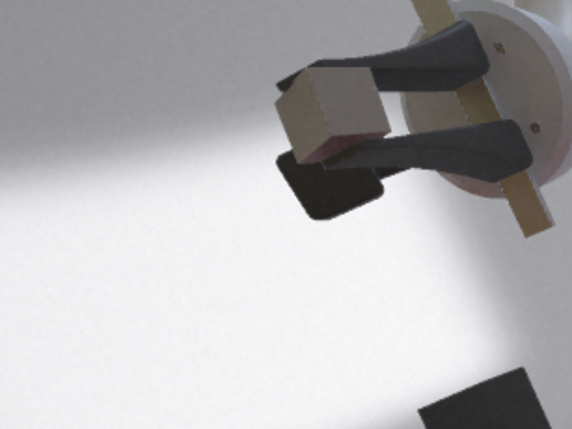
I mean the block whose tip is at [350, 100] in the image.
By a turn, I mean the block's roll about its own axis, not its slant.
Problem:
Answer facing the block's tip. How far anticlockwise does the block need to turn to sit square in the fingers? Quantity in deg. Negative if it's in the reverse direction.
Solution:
11
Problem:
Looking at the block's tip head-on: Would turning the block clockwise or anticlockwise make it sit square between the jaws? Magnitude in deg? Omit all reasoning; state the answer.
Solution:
anticlockwise, 11 degrees
